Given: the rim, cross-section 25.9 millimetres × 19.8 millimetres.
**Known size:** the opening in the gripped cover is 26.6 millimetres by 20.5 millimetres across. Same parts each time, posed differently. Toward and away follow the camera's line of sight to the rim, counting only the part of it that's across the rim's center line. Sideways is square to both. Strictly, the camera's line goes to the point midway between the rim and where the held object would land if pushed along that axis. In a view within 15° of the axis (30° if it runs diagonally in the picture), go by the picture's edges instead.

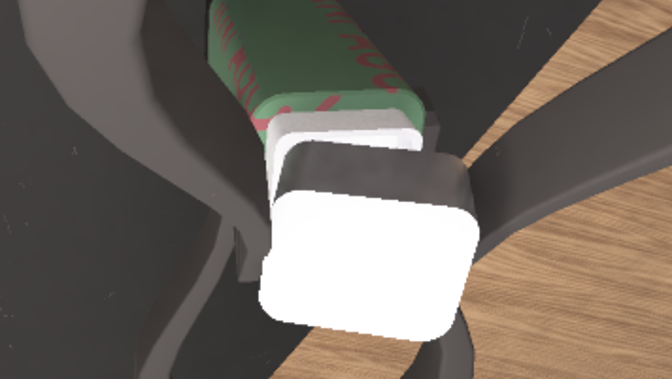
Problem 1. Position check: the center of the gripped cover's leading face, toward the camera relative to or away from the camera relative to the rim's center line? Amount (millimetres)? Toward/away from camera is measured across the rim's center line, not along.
2 mm toward
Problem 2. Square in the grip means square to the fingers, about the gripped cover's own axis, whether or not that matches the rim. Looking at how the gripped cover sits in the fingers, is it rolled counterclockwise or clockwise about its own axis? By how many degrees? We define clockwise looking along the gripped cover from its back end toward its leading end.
5° clockwise
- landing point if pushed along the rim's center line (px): (345, 172)
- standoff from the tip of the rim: 15 mm

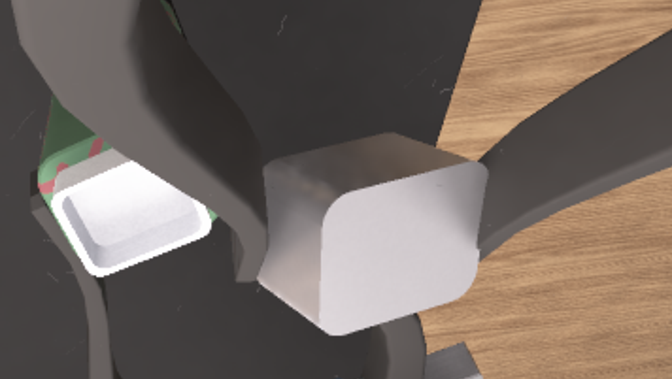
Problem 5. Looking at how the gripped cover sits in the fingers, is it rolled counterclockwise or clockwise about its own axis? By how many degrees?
1° counterclockwise
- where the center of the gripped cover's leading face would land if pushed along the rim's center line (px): (313, 175)
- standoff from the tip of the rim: 14 mm

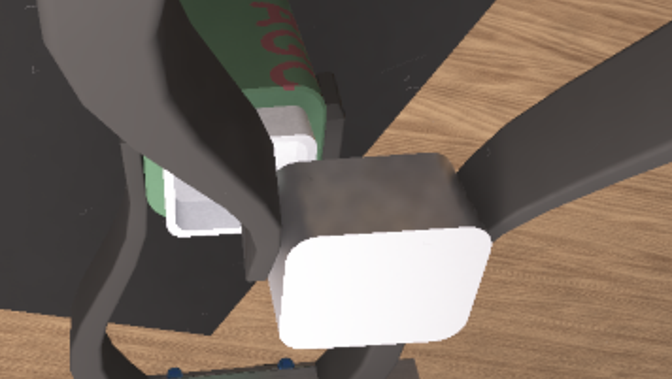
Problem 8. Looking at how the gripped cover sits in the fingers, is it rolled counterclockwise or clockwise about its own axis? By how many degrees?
0°
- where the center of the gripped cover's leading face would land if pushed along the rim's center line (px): (340, 178)
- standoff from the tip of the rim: 10 mm

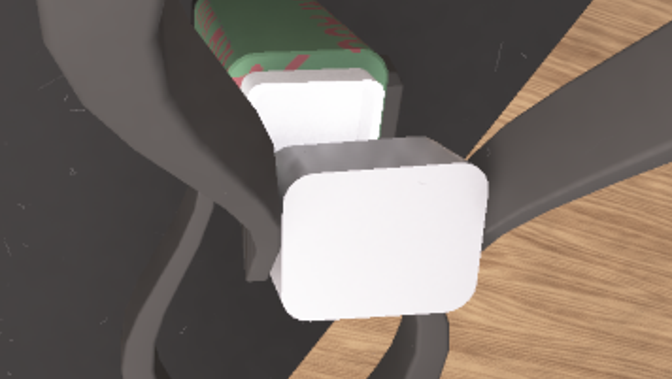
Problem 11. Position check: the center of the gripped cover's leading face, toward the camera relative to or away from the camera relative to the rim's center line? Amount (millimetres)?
4 mm away
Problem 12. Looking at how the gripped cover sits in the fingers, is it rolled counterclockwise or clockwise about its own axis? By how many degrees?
0°
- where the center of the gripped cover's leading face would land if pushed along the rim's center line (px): (316, 152)
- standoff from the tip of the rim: 28 mm

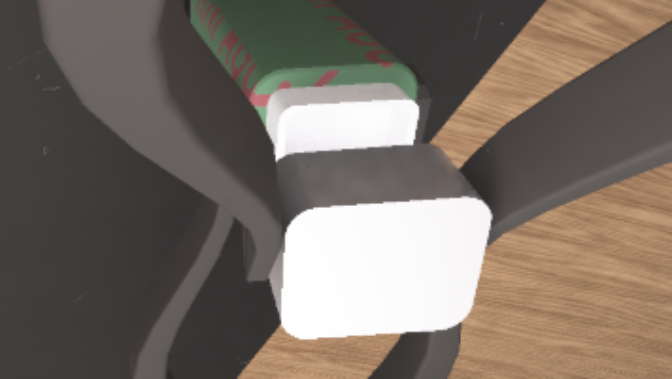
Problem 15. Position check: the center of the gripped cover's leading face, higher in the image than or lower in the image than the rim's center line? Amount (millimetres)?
1 mm lower
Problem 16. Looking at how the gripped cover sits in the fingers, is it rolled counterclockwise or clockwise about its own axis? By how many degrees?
0°
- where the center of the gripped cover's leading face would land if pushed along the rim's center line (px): (316, 159)
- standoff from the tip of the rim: 22 mm

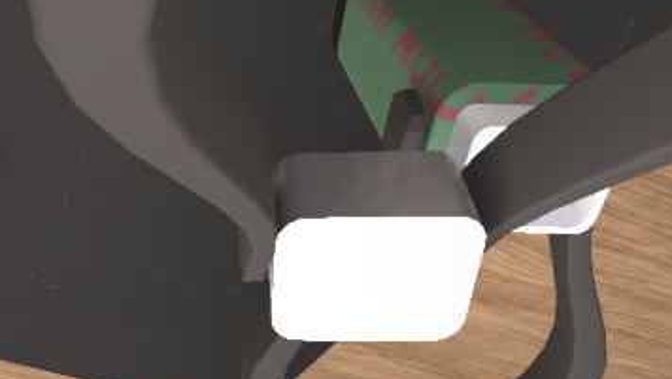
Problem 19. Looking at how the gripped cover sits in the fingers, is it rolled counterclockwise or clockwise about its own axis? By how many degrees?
0°
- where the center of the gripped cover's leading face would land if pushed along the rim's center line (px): (347, 186)
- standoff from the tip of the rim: 9 mm

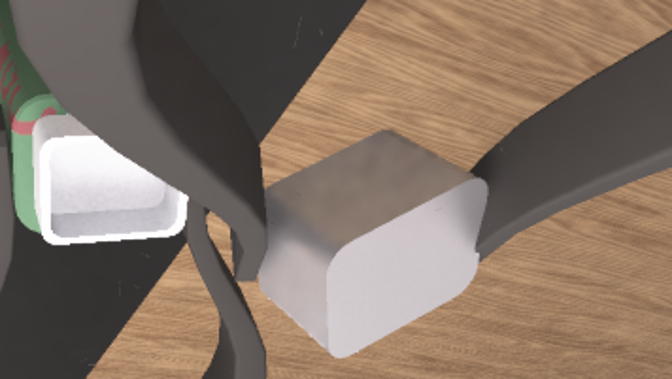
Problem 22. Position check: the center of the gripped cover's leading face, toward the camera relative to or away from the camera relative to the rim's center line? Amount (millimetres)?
20 mm away
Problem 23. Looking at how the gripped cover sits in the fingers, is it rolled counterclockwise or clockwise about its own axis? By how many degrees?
8° counterclockwise
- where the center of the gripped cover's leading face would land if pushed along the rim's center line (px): (297, 179)
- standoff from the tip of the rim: 13 mm

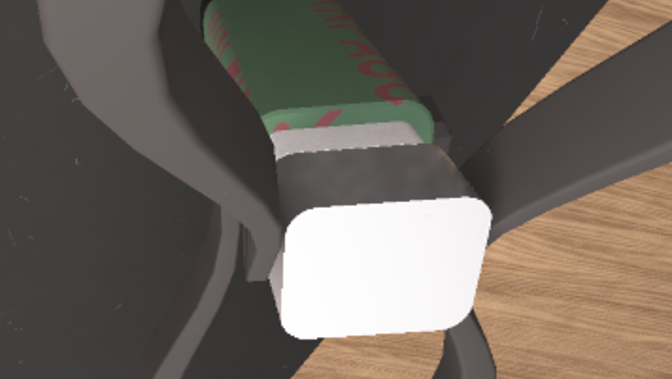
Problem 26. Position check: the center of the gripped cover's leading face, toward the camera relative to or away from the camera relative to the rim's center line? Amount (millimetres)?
0 mm
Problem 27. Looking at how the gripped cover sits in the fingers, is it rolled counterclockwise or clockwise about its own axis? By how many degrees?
0°
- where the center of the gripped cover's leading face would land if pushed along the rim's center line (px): (347, 203)
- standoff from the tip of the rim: 3 mm
